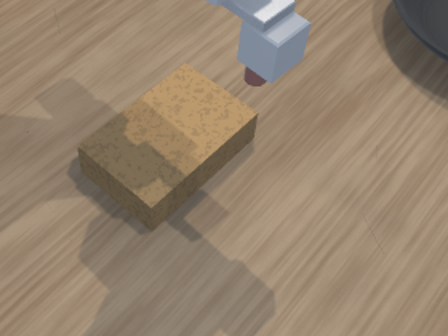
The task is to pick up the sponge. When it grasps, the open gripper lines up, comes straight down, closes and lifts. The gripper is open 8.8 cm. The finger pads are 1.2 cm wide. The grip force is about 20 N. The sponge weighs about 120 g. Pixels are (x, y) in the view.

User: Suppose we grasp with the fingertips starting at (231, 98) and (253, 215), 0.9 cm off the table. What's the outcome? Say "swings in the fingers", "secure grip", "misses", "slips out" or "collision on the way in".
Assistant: slips out
